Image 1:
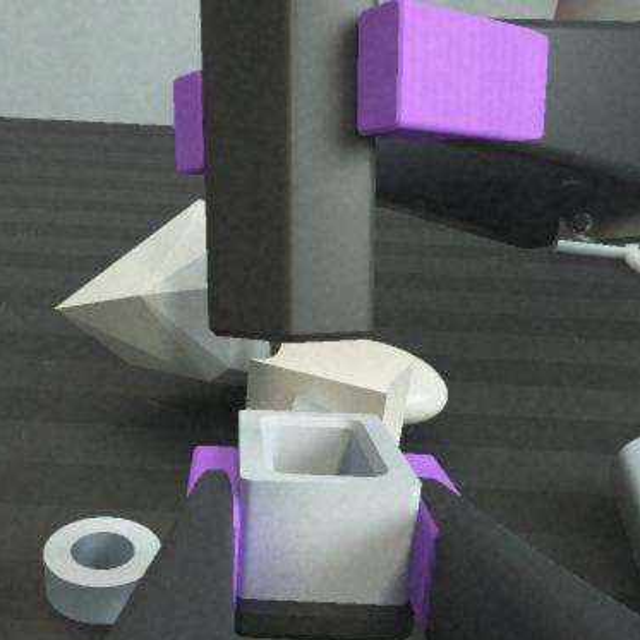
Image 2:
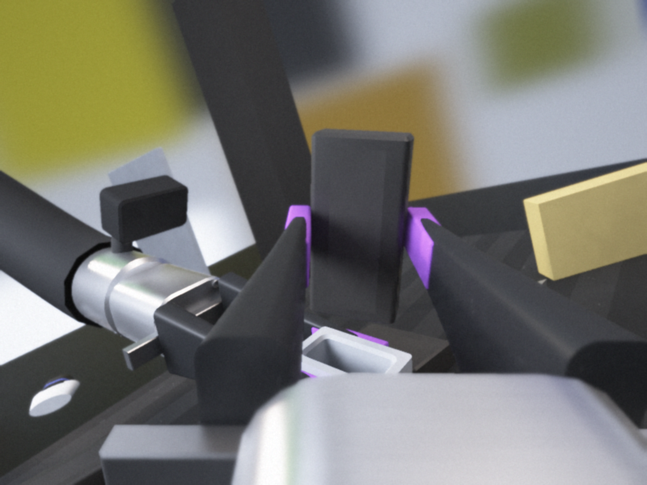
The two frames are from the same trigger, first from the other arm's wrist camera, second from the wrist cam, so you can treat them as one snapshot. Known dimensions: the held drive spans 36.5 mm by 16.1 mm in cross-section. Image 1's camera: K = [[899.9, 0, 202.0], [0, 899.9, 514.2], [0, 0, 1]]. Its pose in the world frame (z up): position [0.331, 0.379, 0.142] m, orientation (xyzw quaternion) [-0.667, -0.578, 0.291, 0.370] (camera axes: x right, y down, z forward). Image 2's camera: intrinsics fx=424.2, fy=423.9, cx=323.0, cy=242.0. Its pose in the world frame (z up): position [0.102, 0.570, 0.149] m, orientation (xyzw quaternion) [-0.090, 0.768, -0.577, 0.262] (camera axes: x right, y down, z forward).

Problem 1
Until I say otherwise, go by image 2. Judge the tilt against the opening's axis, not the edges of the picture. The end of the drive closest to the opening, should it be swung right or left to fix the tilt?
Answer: It should be swung right.
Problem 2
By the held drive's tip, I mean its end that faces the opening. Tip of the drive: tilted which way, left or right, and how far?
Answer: 6.6° to the left
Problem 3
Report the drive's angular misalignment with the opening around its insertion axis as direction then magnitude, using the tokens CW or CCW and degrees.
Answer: CCW 21.3
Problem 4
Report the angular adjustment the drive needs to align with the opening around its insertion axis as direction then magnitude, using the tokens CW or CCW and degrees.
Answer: CW 21.3
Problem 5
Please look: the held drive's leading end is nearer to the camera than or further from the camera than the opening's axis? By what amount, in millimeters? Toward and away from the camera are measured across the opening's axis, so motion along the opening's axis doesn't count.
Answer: further, 5.8 mm
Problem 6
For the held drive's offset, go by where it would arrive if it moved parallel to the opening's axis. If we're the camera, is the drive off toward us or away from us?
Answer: away from us
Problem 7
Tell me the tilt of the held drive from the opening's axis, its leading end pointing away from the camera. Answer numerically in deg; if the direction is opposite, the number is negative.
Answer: 0.5
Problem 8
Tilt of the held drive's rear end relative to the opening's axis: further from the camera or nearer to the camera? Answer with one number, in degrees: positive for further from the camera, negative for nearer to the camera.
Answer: -0.5
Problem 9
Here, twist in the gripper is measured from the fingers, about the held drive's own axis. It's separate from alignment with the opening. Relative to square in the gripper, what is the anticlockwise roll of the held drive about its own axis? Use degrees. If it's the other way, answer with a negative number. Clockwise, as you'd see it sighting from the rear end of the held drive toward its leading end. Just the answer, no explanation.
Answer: -17.0
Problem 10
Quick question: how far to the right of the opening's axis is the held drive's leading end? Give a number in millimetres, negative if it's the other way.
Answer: 4.4
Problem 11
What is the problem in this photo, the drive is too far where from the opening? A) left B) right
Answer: B
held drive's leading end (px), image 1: [283, 337]
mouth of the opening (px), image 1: [318, 442]
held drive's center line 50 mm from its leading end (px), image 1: [281, 19]
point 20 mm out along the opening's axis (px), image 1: [327, 330]
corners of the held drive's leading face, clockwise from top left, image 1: [214, 335], [279, 332], [365, 339], [289, 343]
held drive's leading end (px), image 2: [354, 310]
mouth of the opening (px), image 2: [347, 355]
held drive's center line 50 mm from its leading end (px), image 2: [360, 198]
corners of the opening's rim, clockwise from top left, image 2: [303, 352], [325, 334], [395, 358], [374, 380]
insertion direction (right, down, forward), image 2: [0.10, 0.93, 0.34]
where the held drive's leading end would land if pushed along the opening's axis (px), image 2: [357, 346]
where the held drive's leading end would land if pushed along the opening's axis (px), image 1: [277, 440]
